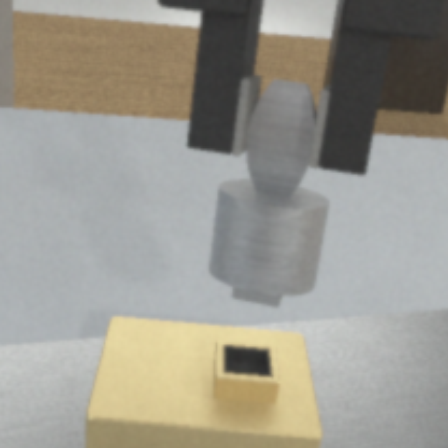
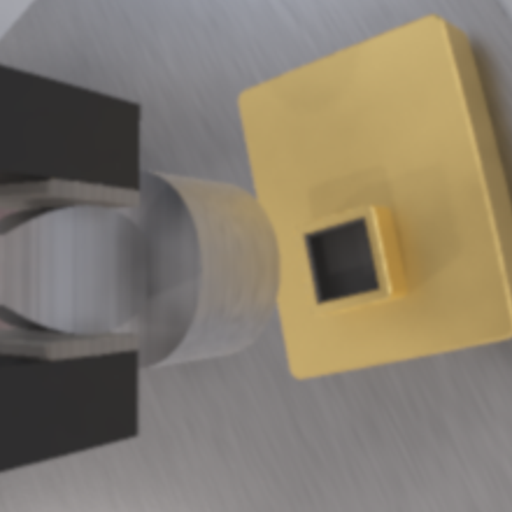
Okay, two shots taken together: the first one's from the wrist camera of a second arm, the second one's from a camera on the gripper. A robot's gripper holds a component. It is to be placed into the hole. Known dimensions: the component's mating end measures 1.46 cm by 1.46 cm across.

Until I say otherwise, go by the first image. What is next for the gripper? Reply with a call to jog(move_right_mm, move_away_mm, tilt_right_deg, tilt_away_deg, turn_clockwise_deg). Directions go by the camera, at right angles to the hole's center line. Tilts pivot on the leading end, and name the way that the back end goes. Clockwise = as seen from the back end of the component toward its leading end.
jog(-0.7, 7.1, 0, -6, -13)
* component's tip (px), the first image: [258, 294]
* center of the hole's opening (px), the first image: [247, 360]
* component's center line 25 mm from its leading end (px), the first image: [270, 218]
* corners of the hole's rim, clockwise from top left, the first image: [224, 345], [267, 349], [270, 375], [225, 371]
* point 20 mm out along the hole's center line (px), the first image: [254, 309]
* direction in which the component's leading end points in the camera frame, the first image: [-0.12, 0.94, 0.32]
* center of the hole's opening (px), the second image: [340, 261]
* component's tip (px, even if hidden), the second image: [235, 269]
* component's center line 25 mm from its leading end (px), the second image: [162, 269]
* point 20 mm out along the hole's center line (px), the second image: [292, 261]
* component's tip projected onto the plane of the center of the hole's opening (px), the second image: [314, 267]
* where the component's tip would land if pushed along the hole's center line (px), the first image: [247, 373]
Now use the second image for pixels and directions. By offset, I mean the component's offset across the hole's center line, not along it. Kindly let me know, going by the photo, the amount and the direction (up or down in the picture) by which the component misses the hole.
Down, 1.3 mm
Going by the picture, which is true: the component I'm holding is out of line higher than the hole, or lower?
lower
